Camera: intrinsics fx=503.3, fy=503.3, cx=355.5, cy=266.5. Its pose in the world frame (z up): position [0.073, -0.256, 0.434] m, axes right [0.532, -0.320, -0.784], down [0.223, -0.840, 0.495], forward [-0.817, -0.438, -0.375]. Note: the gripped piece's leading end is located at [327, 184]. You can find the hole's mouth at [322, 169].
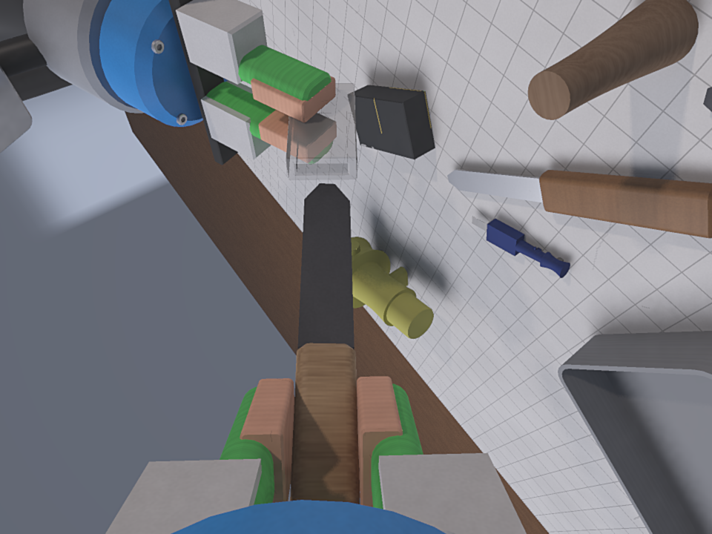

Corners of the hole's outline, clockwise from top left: [295, 165], [347, 164], [347, 173], [296, 174]
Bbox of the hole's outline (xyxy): [295, 164, 347, 174]
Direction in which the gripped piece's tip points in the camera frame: [-0.03, -0.81, 0.58]
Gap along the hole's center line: 9.5 mm
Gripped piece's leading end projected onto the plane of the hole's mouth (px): [327, 164]
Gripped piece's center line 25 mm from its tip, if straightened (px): [326, 241]
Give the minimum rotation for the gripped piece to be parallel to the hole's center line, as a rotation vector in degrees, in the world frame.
[0, 0, 0]
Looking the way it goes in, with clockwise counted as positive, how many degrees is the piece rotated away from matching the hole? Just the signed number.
+4.5
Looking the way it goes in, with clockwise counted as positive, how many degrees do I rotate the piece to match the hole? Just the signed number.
-4.5
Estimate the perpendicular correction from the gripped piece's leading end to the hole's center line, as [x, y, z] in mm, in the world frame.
[-2.2, -1.2, 1.5]
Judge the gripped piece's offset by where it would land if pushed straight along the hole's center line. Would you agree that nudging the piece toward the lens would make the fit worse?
Yes
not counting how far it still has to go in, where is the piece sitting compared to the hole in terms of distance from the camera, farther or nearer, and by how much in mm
nearer, 2.3 mm
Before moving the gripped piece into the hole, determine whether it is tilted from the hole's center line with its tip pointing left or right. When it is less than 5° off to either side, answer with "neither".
neither
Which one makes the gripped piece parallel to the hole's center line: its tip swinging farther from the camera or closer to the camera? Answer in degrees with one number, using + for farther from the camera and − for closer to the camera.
0.0
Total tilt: 0.0°
